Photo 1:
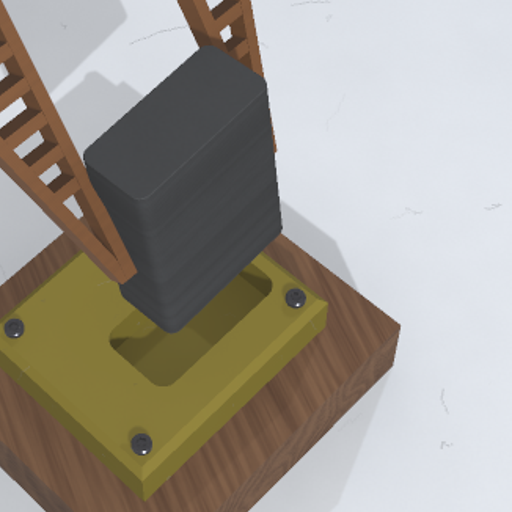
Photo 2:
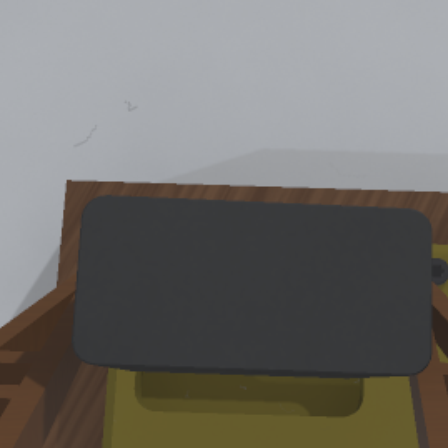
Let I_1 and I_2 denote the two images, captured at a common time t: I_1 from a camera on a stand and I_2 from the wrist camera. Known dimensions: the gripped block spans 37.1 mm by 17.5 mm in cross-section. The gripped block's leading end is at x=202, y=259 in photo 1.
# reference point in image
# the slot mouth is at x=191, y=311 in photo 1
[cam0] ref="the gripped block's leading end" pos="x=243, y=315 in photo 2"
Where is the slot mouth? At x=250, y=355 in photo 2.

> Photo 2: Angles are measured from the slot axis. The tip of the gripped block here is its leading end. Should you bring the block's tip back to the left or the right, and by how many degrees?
The right, 3.3°
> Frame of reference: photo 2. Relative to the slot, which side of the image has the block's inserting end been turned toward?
Left
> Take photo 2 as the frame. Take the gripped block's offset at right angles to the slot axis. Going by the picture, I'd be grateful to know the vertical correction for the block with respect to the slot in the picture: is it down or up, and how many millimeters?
Down, 3.2 mm
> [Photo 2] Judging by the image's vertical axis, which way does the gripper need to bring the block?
Down
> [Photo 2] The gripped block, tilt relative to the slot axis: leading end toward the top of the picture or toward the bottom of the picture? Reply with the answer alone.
Up
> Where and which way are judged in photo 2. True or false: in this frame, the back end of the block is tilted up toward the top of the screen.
False
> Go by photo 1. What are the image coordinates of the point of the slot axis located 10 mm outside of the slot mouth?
x=190, y=290
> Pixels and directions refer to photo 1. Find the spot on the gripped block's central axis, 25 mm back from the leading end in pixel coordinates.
x=190, y=197
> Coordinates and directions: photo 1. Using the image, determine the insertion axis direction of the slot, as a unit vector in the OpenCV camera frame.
[0.08, 0.60, 0.80]
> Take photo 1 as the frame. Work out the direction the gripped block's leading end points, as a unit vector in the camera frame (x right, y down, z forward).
[0.17, 0.60, 0.78]
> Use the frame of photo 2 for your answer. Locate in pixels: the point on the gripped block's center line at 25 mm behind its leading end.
x=248, y=303
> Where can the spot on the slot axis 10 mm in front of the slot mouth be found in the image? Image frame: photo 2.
x=249, y=349
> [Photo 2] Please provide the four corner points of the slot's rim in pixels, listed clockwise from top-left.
x=141, y=294, x=364, y=300, x=363, y=417, x=132, y=410
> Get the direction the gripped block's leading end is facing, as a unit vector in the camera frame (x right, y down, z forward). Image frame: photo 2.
[-0.07, 0.22, 0.97]
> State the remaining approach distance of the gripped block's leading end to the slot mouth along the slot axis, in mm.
26.5 mm
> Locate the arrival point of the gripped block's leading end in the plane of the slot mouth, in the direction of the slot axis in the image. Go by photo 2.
x=248, y=336
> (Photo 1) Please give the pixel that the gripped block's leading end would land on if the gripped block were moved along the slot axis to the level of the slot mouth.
x=202, y=318
